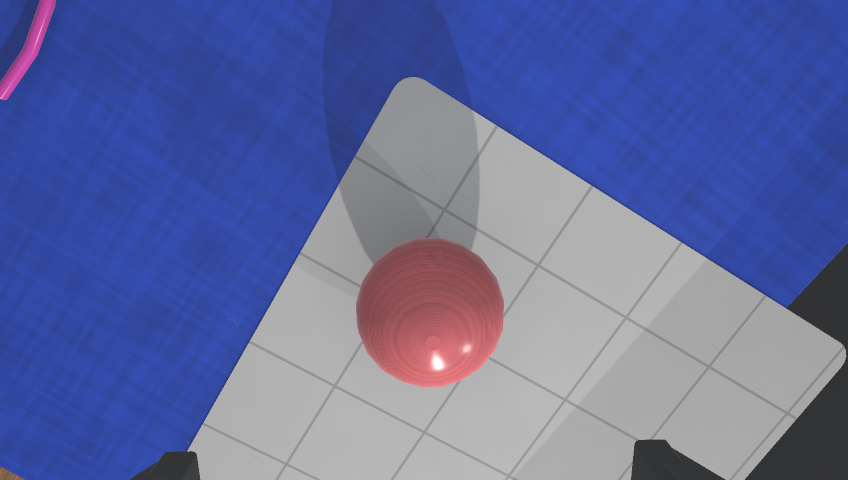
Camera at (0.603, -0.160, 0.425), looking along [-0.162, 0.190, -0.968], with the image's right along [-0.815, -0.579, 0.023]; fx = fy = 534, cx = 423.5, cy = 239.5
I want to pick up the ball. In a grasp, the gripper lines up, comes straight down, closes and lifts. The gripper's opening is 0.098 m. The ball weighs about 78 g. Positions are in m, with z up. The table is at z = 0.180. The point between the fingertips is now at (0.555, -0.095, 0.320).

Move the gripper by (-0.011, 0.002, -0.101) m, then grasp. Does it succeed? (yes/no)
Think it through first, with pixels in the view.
Open fingertips: (314, 326) and (549, 321)
Their height above the table: 0.039 m
Way in: clear.
The fingers overlap it by 0.024 m from their tips.
Width at the pads: 0.059 m
Once gripped, the pads press on it about 10° from head-on.
Weight: about 78 g
Center of mass: (430, 311), 0.003 m horizontally from the middle of where it's gripped
The pads can hold that.
Answer: yes

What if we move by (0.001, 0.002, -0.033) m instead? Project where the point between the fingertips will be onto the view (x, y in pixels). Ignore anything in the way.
(409, 398)

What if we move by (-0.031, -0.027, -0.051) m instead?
(544, 351)

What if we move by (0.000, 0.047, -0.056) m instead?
(337, 459)
